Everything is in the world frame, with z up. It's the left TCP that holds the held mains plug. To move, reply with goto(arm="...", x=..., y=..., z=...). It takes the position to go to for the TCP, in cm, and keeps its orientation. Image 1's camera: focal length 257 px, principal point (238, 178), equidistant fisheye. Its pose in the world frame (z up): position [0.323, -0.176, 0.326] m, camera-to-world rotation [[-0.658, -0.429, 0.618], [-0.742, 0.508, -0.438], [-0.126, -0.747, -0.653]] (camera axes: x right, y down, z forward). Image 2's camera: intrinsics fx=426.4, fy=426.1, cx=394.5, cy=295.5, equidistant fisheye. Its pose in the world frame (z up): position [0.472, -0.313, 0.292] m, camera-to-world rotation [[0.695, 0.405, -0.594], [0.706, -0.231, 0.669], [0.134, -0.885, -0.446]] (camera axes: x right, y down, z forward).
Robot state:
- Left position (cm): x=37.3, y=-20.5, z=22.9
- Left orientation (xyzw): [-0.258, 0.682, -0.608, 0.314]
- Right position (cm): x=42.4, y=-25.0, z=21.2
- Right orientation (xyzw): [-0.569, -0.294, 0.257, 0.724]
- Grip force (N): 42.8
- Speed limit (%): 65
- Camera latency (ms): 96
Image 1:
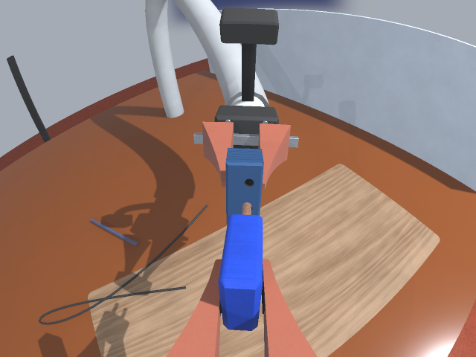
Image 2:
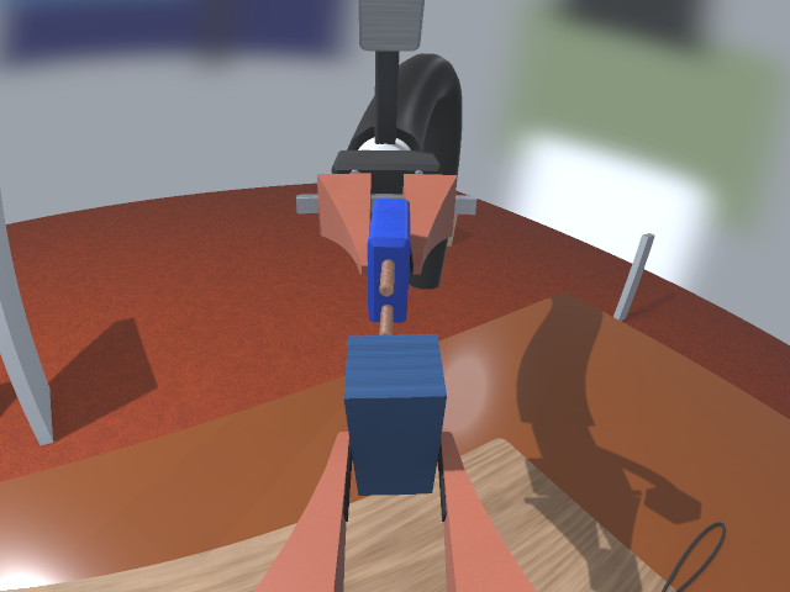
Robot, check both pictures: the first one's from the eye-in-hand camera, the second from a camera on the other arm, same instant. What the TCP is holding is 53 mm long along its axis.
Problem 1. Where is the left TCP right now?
x=37.3, y=-20.5, z=22.9
